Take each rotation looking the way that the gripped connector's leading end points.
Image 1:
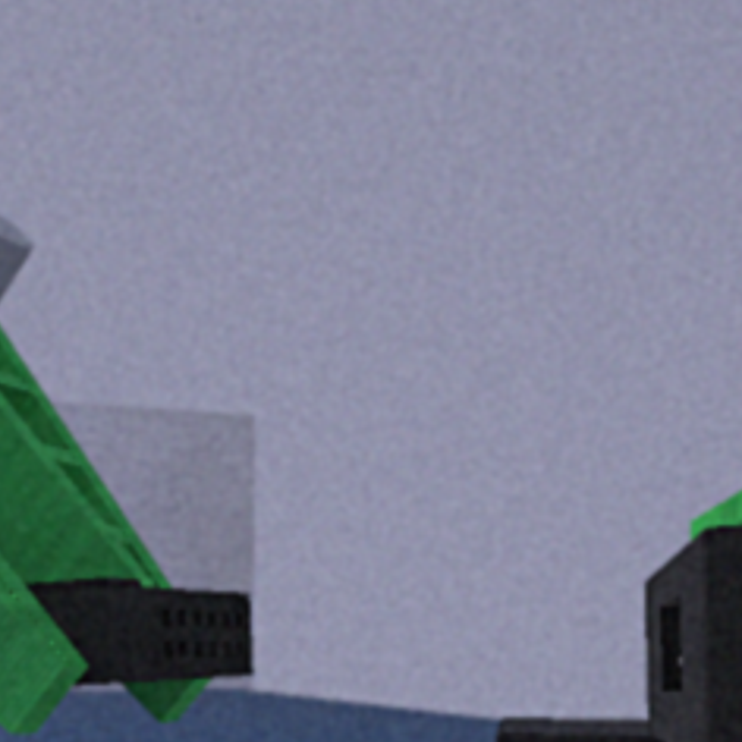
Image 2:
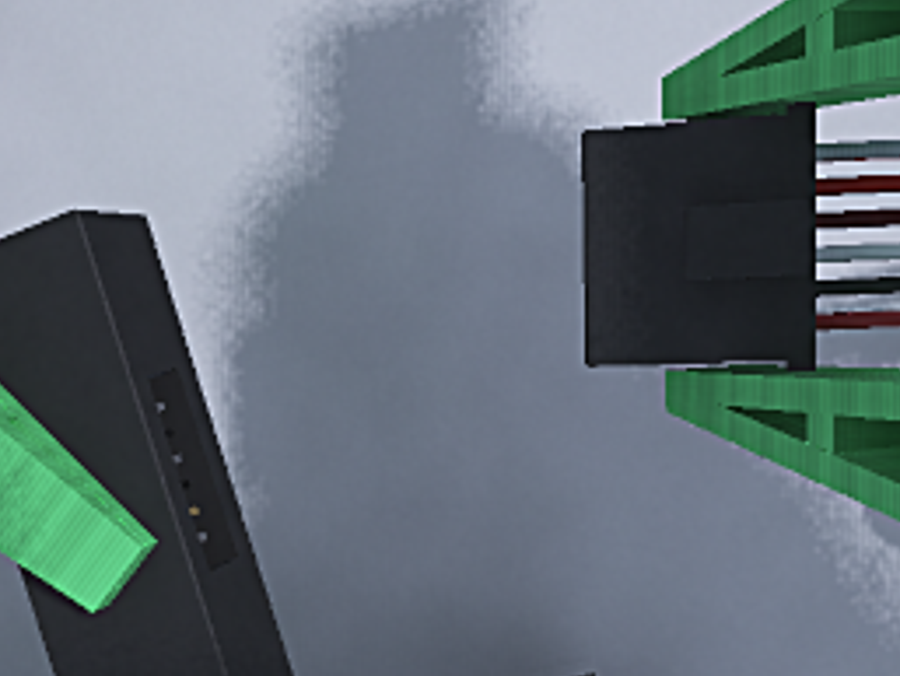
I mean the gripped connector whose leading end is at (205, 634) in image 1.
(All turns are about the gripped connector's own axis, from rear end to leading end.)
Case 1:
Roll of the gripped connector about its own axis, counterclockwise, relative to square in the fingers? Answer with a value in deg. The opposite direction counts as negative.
-0.8
